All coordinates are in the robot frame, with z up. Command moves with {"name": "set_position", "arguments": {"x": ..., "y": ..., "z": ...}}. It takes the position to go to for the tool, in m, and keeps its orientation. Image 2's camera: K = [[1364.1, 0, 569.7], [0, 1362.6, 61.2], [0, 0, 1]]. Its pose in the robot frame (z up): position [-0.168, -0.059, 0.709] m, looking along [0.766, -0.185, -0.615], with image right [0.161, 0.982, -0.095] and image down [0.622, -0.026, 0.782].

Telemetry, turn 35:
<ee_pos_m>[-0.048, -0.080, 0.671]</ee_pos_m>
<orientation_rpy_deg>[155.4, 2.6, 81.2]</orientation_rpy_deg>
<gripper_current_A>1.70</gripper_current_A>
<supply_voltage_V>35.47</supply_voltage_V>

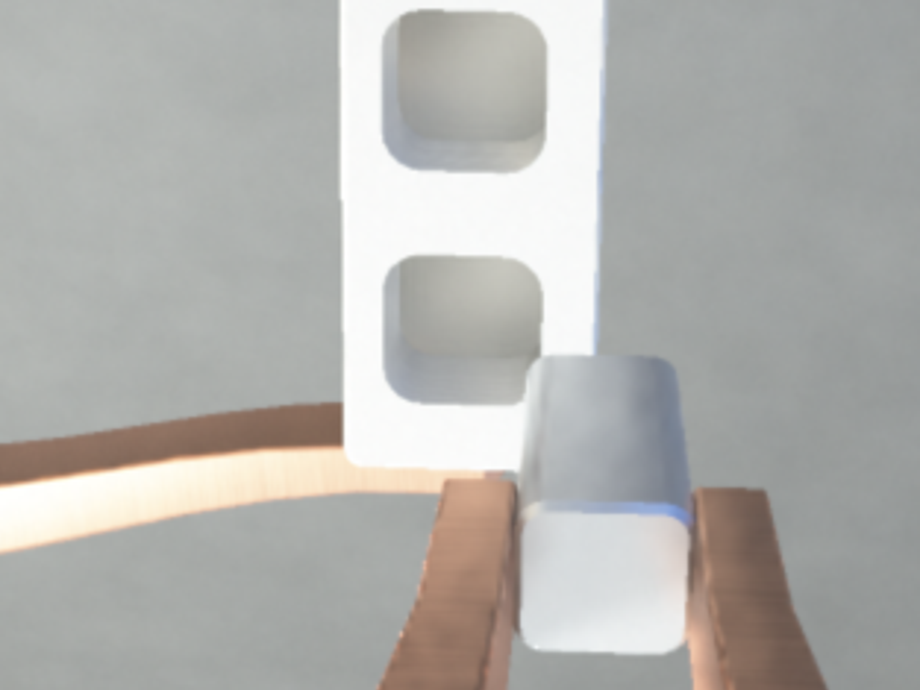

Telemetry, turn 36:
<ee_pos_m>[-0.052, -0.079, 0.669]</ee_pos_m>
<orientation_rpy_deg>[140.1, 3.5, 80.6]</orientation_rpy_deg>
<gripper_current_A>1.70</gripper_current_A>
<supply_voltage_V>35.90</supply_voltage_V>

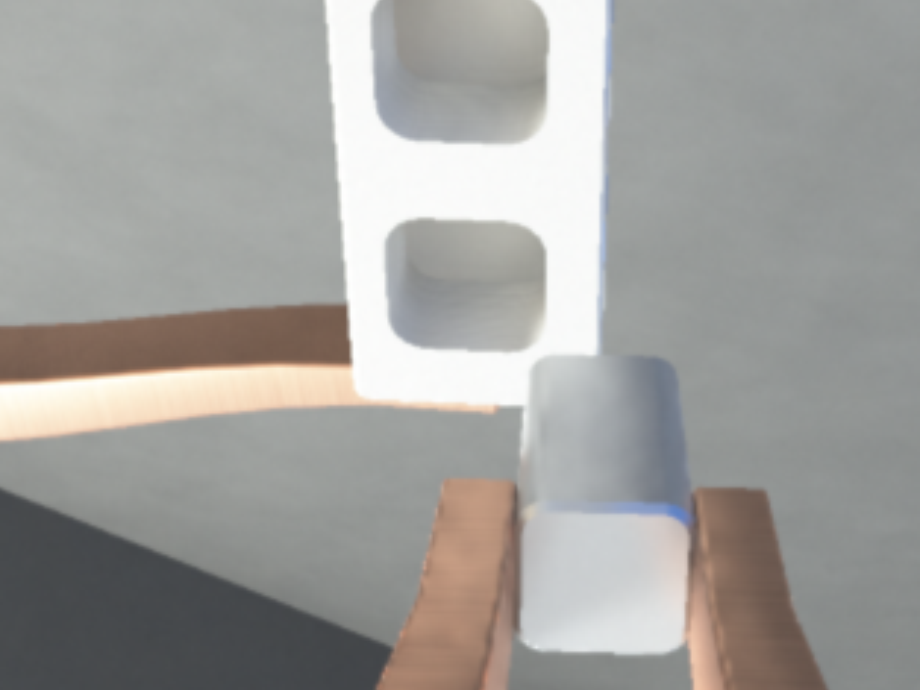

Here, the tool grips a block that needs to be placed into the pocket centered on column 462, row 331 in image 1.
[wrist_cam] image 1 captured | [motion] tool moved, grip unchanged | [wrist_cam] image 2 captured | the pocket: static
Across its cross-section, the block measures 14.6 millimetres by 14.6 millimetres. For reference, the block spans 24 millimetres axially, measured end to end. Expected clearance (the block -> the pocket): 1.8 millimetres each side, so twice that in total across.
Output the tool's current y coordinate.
-0.079
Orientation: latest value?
[140.1, 3.5, 80.6]
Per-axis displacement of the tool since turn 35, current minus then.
[-0.004, 0.001, -0.002]
